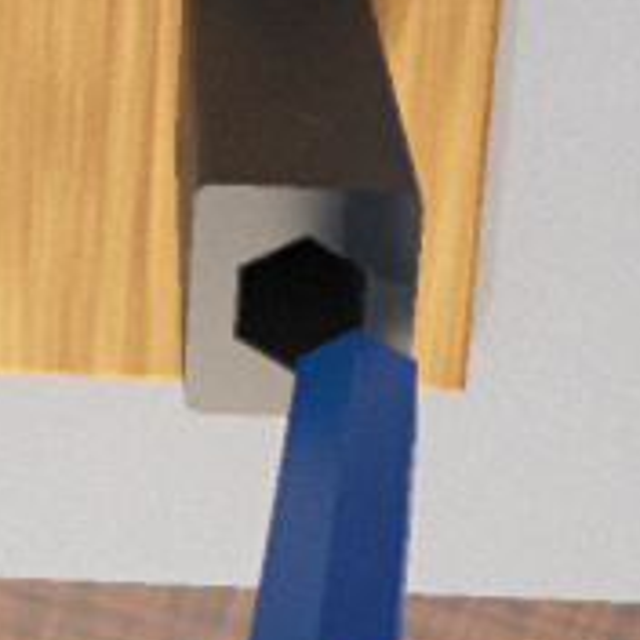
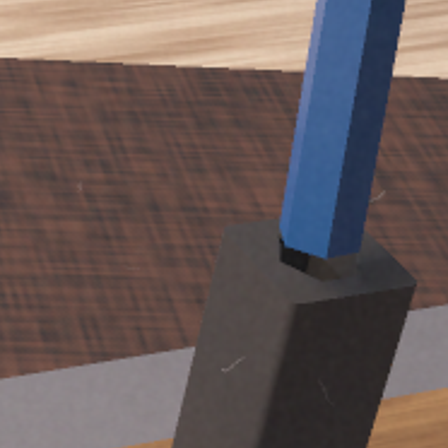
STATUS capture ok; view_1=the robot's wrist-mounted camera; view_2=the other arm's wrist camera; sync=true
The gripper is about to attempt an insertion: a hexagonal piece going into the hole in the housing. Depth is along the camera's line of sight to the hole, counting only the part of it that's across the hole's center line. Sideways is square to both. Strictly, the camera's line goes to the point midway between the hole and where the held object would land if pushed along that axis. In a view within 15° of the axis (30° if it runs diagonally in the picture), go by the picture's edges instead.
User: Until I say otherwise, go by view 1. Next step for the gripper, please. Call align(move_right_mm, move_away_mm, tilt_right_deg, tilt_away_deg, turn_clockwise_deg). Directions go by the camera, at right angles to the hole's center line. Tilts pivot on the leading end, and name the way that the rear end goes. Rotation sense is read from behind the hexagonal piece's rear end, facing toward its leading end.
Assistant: align(-2.6, -4.1, 7, 2, 5)
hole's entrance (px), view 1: (302, 304)
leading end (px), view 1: (358, 391)
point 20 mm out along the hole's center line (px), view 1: (322, 452)
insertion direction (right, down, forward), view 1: [-0.02, -0.31, 0.95]
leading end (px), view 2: (319, 239)
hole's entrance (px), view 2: (319, 255)
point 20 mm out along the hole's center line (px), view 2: (365, 86)
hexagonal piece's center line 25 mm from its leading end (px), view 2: (360, 2)
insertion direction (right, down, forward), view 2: [-0.08, 0.86, 0.51]
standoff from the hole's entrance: 4.7 mm
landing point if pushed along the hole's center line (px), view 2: (308, 278)
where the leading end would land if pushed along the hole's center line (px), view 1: (352, 358)
